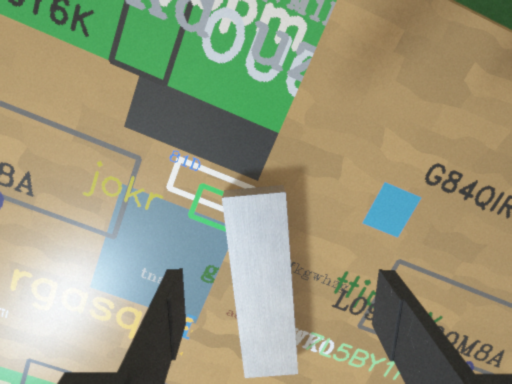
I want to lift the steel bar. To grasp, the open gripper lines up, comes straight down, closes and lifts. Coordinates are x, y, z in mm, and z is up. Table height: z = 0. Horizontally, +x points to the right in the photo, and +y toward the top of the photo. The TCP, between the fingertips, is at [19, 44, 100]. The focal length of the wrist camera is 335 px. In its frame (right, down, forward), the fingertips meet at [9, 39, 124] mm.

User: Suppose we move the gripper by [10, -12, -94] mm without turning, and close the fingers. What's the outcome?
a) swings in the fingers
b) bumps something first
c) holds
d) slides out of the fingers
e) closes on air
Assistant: b

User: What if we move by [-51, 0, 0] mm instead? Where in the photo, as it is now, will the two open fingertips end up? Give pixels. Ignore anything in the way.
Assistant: [44, 297] and [236, 298]
